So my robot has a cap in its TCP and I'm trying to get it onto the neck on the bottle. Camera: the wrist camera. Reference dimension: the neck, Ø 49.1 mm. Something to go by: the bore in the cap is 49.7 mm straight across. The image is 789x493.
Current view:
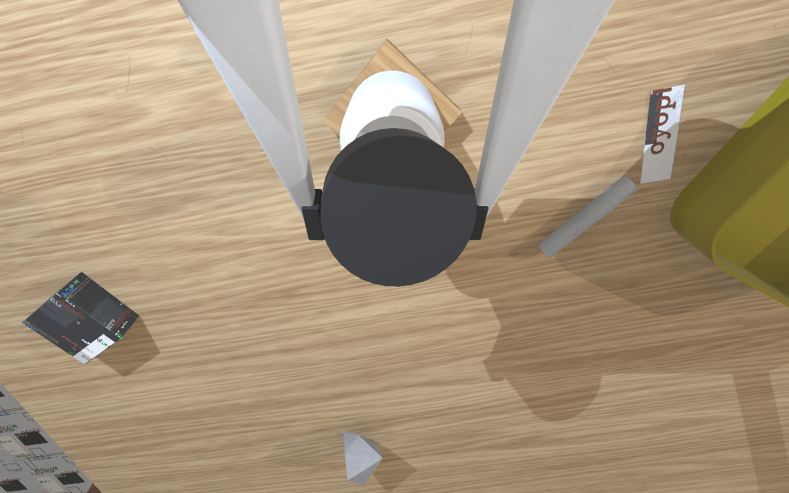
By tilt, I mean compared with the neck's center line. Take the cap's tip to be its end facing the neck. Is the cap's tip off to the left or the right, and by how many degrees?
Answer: The left, 7°

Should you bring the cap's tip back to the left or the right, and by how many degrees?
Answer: The right, 7°
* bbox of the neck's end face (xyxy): [343, 108, 440, 202]
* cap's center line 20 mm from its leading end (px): (399, 215)
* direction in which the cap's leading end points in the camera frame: [-0.12, -0.37, 0.92]
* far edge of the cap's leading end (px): (394, 262)
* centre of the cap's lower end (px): (392, 199)

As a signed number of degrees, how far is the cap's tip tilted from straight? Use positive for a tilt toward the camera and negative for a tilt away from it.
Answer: -8°

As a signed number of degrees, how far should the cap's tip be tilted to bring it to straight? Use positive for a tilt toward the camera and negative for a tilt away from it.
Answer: +8°
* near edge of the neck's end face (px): (391, 108)
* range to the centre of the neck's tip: 21.4 cm
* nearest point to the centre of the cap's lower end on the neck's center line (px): (392, 199)
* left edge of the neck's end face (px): (343, 158)
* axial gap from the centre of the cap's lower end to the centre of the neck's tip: 49.5 mm
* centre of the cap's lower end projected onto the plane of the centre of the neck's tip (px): (392, 157)
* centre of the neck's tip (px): (392, 157)
